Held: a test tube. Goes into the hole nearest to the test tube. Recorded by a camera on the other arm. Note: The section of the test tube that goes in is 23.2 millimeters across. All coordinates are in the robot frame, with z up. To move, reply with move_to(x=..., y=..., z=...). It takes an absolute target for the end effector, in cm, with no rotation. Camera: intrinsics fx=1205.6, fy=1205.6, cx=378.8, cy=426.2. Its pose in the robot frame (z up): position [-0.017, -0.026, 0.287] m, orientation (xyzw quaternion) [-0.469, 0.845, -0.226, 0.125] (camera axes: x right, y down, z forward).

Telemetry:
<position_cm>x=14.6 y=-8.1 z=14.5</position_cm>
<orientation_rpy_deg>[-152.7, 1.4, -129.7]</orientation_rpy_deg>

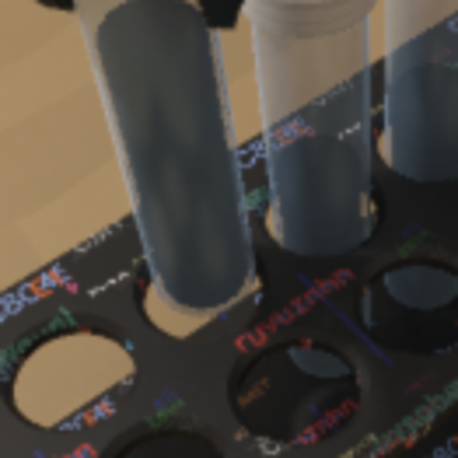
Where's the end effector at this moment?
x=14.6 y=-8.1 z=14.5
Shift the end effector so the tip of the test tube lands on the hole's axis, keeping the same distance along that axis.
move_to(x=14.5, y=-7.9, z=14.5)
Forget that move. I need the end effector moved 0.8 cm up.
move_to(x=14.6, y=-8.1, z=15.3)
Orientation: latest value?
[-152.7, 1.4, -129.7]
